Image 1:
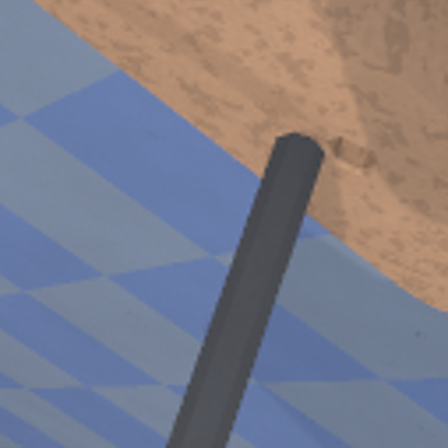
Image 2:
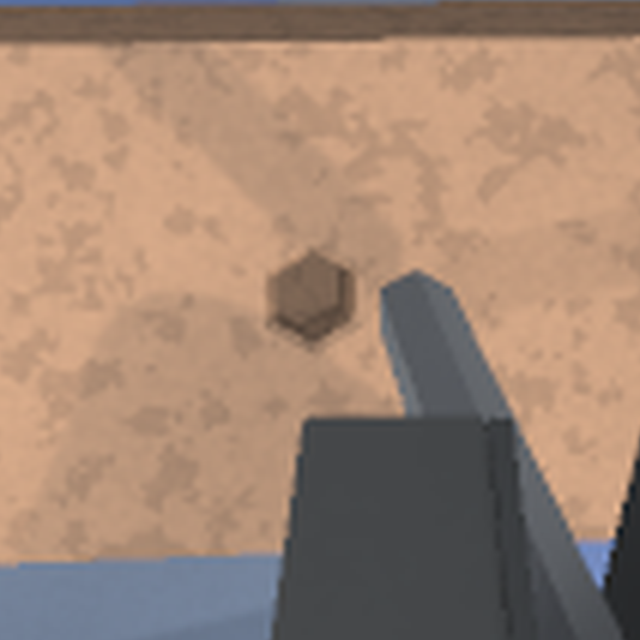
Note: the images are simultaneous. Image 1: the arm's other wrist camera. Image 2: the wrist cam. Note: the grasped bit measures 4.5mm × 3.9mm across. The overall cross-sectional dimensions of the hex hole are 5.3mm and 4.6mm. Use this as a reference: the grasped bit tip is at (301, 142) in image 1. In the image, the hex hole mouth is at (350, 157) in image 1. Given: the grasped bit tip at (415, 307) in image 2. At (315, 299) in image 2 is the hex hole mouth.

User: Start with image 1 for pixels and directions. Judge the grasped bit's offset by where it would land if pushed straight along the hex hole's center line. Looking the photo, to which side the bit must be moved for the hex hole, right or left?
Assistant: Right

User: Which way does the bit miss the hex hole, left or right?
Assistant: left

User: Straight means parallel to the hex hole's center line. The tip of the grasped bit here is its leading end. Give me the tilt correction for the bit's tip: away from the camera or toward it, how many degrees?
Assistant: Away from the camera, 3°

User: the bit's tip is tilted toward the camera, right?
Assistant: yes

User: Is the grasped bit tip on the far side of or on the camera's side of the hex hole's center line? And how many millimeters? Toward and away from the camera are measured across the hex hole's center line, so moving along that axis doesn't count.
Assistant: Camera's side, 2.6 mm

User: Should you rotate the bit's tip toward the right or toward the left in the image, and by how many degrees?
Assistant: Toward the right, 6°

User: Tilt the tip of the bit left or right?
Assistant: Right

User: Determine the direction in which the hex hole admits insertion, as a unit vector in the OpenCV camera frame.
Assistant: [0.44, -0.80, 0.41]

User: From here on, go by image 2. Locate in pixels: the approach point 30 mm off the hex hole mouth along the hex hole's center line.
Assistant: (434, 451)

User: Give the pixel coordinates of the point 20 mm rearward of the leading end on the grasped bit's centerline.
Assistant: (455, 409)

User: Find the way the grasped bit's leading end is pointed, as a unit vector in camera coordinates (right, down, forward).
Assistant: [0.00, -0.16, 0.99]

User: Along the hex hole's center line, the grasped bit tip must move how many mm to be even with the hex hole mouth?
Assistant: 2.1 mm

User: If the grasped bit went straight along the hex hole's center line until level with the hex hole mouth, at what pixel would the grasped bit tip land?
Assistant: (407, 299)

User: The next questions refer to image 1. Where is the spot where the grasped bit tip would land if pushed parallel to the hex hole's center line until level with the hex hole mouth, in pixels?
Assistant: (311, 124)

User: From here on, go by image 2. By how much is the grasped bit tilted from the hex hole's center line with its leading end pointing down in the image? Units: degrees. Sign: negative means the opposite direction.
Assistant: -1
